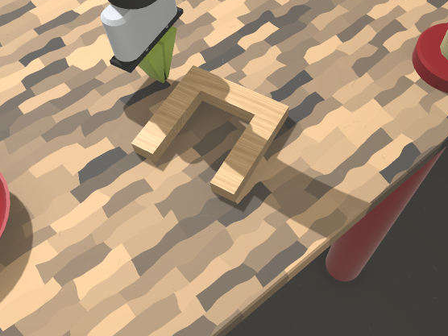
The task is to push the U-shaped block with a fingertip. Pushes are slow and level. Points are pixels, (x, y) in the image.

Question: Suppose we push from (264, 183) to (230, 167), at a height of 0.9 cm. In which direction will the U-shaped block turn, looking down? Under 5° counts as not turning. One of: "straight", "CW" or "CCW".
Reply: CW
